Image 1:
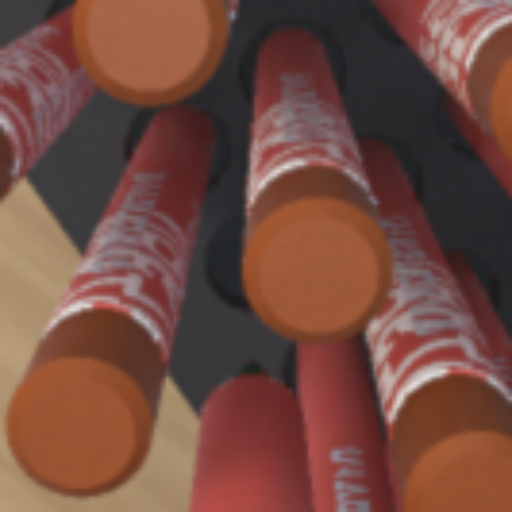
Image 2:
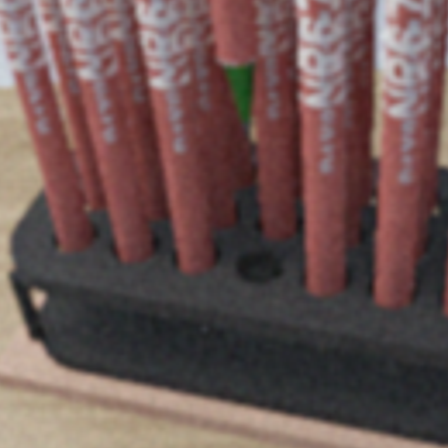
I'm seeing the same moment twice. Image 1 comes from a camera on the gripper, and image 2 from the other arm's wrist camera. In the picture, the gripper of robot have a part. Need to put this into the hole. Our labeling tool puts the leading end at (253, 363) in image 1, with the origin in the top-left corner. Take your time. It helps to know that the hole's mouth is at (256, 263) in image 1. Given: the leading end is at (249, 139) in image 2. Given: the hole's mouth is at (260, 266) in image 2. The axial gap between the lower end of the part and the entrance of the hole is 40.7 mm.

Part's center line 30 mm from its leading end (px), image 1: (252, 456)
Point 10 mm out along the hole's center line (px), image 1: (255, 284)
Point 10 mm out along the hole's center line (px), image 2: (258, 237)
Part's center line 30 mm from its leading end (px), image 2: (234, 17)
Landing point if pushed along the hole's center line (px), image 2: (260, 266)
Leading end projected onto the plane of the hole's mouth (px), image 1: (256, 263)
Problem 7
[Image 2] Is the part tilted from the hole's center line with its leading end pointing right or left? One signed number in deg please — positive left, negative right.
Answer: -2
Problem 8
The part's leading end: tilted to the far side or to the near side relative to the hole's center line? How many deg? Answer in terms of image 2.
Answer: Near side, 3°
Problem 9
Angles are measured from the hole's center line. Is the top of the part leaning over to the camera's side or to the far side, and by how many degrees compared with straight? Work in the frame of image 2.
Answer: To the far side, 3 degrees.
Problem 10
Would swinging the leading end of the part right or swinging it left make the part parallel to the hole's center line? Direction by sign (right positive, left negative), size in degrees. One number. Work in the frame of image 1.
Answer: 1
